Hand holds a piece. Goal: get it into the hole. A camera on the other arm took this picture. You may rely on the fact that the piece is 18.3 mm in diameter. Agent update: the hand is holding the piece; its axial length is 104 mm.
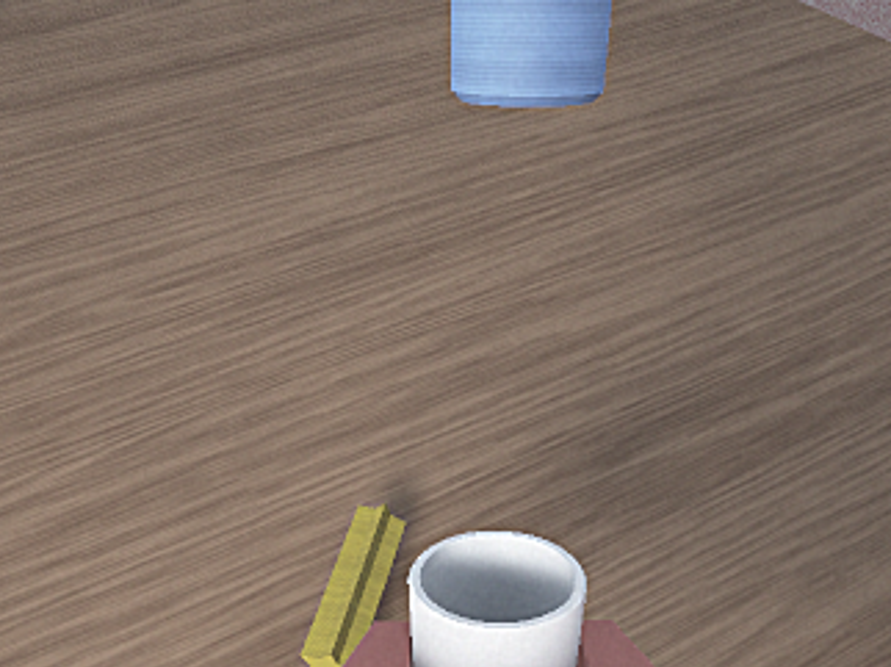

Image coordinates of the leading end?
(526, 100)
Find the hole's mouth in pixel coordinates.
(497, 575)
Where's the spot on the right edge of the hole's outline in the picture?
(575, 578)
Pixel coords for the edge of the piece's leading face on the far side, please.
(526, 94)
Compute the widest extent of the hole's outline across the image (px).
156
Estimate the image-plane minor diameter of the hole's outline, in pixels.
88
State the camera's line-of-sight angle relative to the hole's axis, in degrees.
56
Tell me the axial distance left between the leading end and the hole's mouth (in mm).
54.9
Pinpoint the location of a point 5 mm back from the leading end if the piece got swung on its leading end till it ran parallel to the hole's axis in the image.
(529, 47)
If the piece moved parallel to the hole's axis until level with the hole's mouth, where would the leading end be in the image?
(508, 503)
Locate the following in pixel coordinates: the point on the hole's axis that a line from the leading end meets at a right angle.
(515, 119)
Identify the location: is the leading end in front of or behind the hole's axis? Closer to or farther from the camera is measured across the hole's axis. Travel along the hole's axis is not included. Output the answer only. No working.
Behind
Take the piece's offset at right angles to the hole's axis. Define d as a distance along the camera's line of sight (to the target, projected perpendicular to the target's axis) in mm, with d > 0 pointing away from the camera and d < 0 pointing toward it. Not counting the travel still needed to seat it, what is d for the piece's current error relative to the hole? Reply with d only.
21.7
